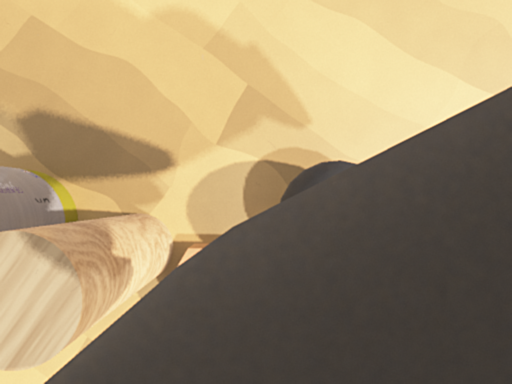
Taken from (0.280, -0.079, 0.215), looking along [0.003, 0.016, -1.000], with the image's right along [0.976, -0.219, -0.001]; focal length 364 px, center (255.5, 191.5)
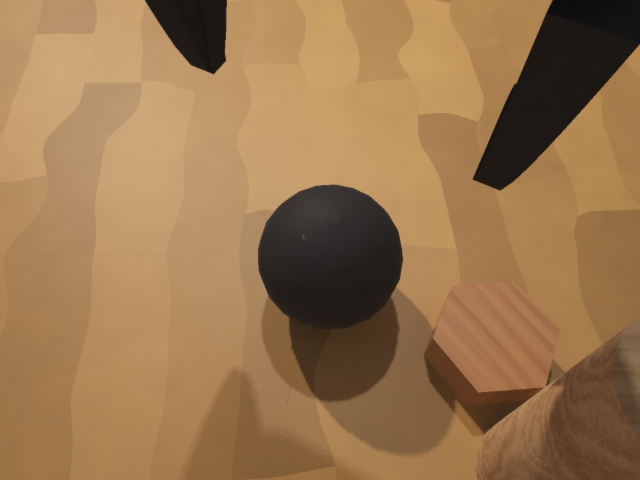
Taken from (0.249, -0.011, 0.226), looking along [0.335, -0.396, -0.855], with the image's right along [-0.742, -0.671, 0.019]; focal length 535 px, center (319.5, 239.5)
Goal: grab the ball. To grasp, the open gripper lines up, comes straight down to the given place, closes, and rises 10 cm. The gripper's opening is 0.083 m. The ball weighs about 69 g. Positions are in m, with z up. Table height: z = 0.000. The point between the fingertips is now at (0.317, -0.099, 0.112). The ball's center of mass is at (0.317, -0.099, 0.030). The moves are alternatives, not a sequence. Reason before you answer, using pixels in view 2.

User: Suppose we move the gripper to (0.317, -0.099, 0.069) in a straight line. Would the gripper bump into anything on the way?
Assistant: Path of the gripper's tip: (340, 116) to (334, 202)
Height above the table: 0.112 m to 0.069 m
Nothing is in the way.
Answer: No

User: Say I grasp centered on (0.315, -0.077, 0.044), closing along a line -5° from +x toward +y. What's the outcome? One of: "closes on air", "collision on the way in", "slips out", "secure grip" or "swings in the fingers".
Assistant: Open fingertips: (230, 211) and (374, 357)
Their height above the table: 0.044 m
Way in: clear.
The fingers overlap it by 0.010 m from their tips.
They meet a corner or a slope.
That's too steep for friction to hold.
Answer: slips out

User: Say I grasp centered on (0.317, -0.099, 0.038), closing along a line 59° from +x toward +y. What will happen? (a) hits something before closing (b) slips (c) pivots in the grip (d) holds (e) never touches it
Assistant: Open fingertips: (232, 271) and (426, 223)
Their height above the table: 0.038 m
Way in: clear.
The fingers overlap it by 0.023 m from their tips.
Width at the pads: 0.057 m
Once gripped, the pads press on it about 10° from head-on.
Weight: about 69 g
Center of mass: (330, 257), 0.000 m horizontally from the middle of where it's gripped
The pads can hold that.
Answer: d

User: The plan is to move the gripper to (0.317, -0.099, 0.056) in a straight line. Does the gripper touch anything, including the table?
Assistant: Path of the gripper's tip: (340, 116) to (332, 222)
Height above the table: 0.112 m to 0.056 m
Nothing is in the way.
Answer: No

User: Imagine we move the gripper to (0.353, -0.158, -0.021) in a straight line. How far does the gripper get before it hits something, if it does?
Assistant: Path of the gripper's tip: (340, 116) to (348, 197)
Height above the table: 0.112 m to -0.021 m
After 0.127 m, a finger hits the table at (275, 163).
Answer: About 0.127 m

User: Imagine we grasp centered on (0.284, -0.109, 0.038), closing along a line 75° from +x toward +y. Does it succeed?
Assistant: Open fingertips: (323, 334) and (489, 233)
Their height above the table: 0.038 m
Way in: clear.
The fingers overlap it by 0.007 m from their tips.
They only catch its edge, so the first finger pushes it aside.
Answer: No.
